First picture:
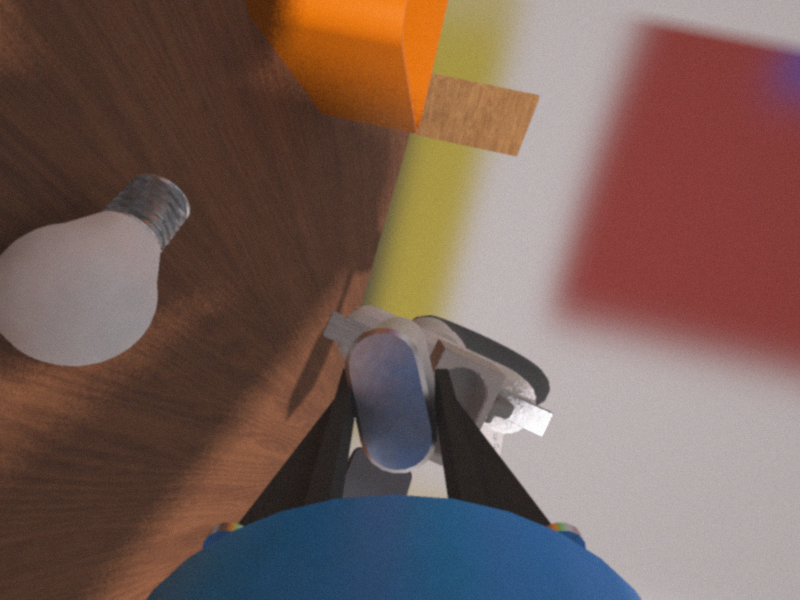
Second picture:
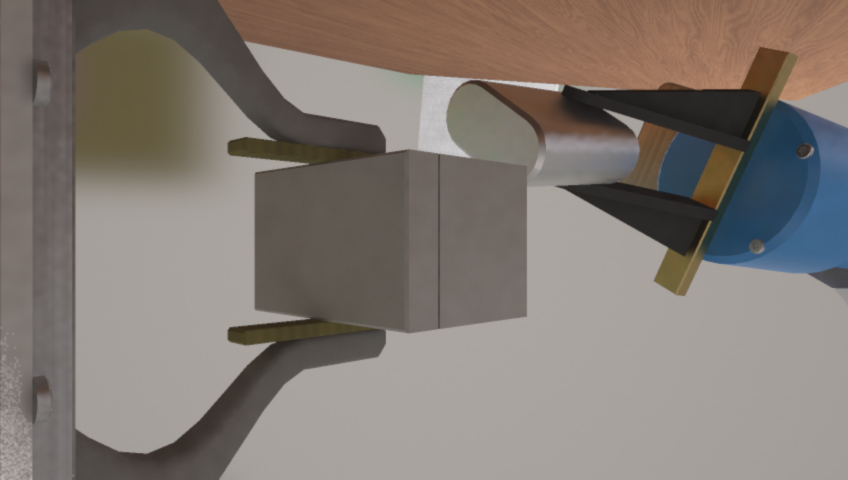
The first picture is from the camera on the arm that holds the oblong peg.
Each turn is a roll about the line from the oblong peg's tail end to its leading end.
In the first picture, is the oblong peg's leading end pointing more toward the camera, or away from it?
away
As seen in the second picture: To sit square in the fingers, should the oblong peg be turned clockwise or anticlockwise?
anticlockwise
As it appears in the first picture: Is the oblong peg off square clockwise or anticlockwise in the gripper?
anticlockwise
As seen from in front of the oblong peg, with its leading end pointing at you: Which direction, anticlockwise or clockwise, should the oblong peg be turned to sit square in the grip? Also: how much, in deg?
12.6° anticlockwise
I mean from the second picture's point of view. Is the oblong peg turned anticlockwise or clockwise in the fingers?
clockwise
